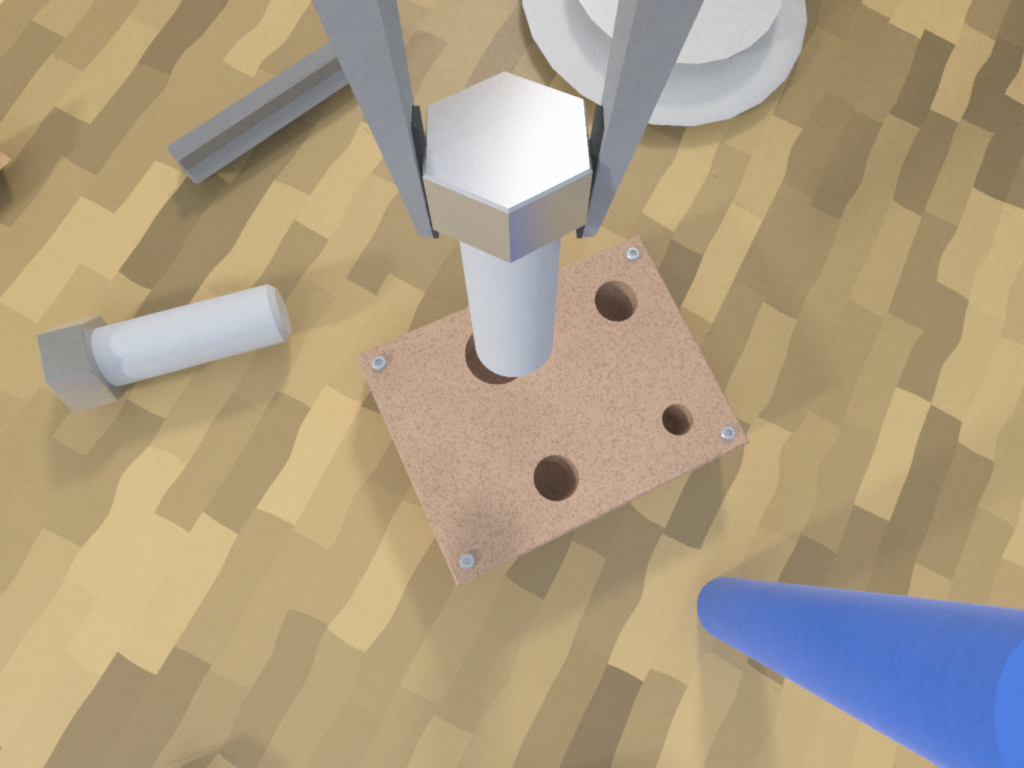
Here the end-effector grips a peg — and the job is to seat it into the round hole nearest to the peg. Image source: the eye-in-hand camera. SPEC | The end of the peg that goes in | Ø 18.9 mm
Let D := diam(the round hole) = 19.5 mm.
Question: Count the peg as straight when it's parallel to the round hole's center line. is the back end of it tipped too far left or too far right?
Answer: left
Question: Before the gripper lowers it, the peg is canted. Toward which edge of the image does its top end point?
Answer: Left
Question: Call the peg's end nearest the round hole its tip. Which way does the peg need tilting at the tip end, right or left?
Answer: Left
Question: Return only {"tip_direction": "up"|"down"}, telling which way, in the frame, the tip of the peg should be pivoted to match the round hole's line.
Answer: {"tip_direction": "up"}
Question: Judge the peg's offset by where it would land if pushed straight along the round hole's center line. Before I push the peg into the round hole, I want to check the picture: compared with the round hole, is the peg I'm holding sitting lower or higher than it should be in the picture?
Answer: lower
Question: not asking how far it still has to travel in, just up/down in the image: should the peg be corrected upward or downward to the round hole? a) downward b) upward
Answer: b
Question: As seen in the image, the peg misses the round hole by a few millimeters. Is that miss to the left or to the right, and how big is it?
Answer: To the right, 2.2 mm
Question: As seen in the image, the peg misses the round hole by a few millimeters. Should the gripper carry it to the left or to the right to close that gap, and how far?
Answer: To the left, 2.2 mm
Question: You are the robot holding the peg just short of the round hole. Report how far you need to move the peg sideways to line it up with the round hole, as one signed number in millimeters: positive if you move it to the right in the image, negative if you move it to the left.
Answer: -2.2 mm
